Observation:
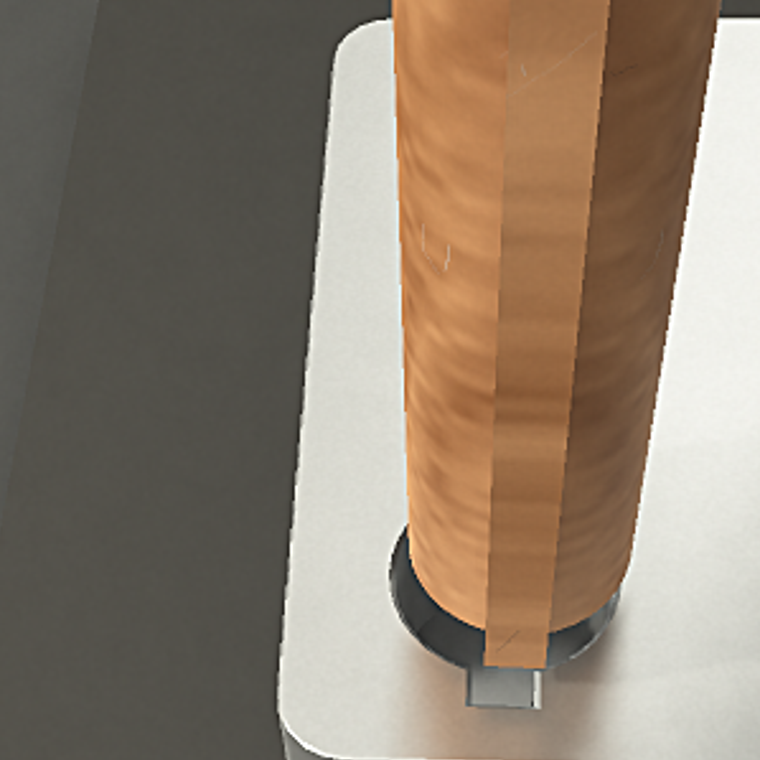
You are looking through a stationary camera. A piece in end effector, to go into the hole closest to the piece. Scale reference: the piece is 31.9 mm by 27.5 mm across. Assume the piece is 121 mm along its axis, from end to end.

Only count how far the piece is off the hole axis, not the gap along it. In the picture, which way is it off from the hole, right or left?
right
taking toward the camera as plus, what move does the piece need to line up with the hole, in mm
+1 mm
